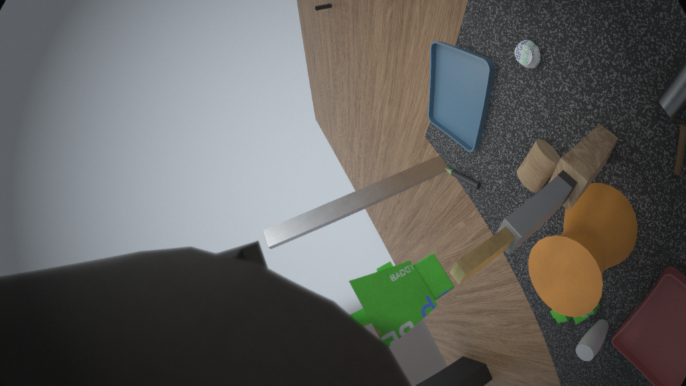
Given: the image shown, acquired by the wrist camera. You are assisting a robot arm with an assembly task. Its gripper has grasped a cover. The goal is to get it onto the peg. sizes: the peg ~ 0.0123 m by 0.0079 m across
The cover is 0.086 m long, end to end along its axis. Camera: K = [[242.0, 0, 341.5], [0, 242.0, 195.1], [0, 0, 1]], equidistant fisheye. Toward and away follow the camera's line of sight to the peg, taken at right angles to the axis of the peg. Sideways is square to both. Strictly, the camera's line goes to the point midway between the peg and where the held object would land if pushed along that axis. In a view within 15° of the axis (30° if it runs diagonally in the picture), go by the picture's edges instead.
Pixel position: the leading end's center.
(438, 274)
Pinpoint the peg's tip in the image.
(457, 273)
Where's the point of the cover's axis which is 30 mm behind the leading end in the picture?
(381, 308)
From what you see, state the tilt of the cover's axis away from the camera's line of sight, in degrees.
75°
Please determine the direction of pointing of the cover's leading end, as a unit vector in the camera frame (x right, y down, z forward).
[0.88, -0.46, 0.08]
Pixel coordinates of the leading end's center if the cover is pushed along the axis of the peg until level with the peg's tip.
(453, 265)
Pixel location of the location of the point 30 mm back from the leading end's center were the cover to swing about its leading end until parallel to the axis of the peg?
(380, 306)
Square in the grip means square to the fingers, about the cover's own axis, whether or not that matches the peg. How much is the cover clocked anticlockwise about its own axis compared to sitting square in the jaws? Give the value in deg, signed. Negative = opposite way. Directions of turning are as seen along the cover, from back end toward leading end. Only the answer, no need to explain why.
28
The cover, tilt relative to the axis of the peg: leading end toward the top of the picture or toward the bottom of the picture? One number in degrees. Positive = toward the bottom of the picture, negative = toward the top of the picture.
-2
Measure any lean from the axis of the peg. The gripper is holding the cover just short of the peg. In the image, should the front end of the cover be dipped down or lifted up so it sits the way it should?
down
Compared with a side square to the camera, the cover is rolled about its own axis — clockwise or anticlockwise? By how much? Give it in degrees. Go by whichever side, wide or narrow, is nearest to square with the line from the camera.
anticlockwise, 2°
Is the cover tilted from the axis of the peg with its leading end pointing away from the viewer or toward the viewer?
toward
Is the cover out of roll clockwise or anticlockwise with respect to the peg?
clockwise
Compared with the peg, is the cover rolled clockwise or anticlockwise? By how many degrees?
clockwise, 13°
